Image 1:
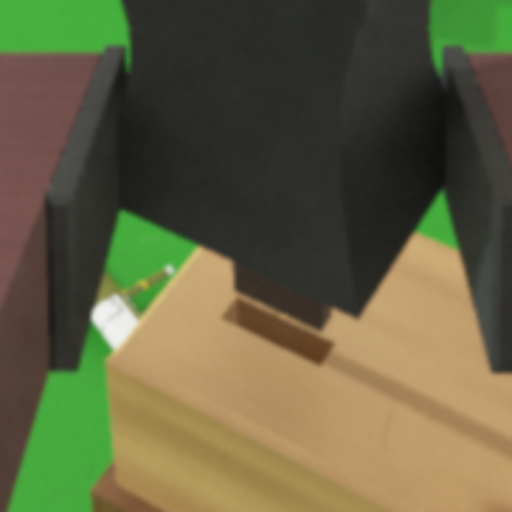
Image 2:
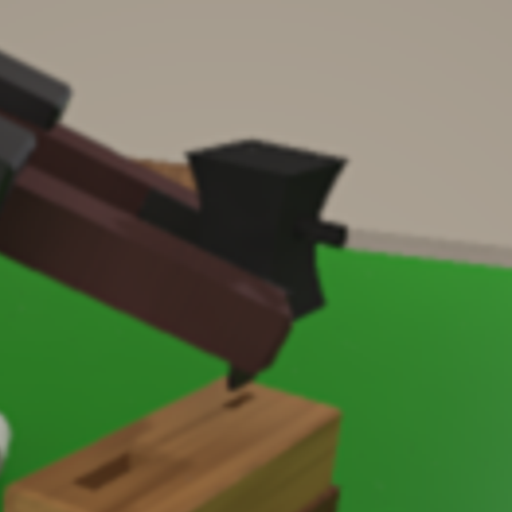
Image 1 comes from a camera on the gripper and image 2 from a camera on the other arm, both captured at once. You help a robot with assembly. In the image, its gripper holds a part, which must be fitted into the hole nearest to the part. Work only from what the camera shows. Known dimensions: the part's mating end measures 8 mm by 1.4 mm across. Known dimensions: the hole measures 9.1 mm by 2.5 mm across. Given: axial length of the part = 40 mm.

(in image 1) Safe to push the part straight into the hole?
Yes. It's lined up and straight, so guide it straight in.
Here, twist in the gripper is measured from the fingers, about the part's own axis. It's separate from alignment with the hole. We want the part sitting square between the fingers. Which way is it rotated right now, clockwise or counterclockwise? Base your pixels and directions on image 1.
Right now it's rotated clockwise, by 30°.
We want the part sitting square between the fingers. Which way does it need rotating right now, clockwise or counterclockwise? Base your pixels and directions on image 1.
It needs rotating counterclockwise, by 30°.
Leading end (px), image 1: [281, 306]
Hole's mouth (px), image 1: [277, 330]
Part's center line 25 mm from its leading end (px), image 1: [282, 53]
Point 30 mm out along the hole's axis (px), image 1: [276, 27]
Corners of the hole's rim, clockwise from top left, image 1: [236, 296], [336, 343], [320, 366], [220, 318]
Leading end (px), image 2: [240, 385]
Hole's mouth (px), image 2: [239, 400]
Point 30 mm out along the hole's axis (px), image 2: [260, 233]
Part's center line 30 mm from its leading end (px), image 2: [261, 216]
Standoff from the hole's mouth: 3 mm
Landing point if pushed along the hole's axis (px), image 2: [238, 401]
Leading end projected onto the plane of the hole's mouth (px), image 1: [281, 332]
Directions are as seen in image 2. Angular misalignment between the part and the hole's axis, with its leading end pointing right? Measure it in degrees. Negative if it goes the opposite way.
0
